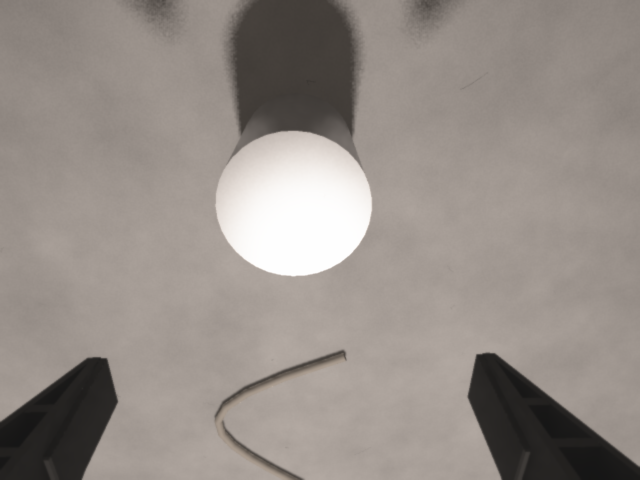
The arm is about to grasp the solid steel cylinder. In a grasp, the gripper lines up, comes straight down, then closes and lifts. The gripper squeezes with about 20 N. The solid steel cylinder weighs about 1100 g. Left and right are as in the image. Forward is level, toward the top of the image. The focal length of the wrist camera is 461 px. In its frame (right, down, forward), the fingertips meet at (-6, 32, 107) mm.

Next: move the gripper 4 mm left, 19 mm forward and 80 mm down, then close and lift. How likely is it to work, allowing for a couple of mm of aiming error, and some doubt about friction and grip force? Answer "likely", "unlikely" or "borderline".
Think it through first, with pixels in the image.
Open fingertips: (172, 184) and (398, 184)
Their height above the table: 46 mm
Way in: clear.
The fingers overlap it by 23 mm from their tips.
Width at the pads: 49 mm
Once gripped, the pads press on it head-on.
Weight: about 1100 g
Center of mass: (296, 174), 0 mm horizontally from the middle of where it's gripped
The pads can hold that.
Answer: likely
